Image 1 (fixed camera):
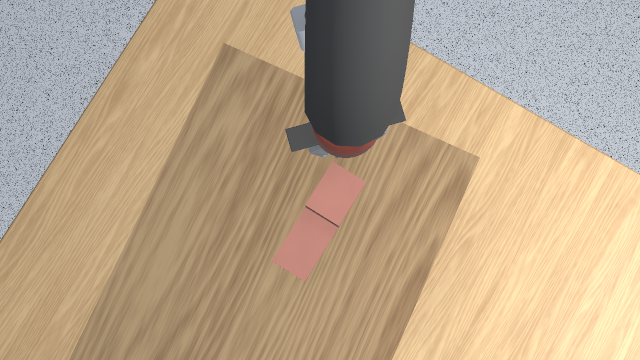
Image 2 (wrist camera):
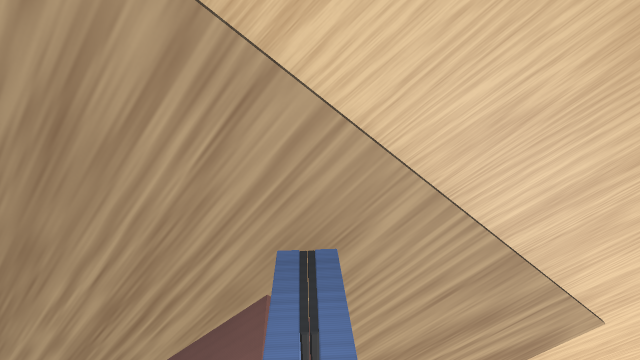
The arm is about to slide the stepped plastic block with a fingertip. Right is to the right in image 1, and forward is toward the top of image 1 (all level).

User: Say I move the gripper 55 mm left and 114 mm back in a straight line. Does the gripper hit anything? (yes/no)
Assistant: yes
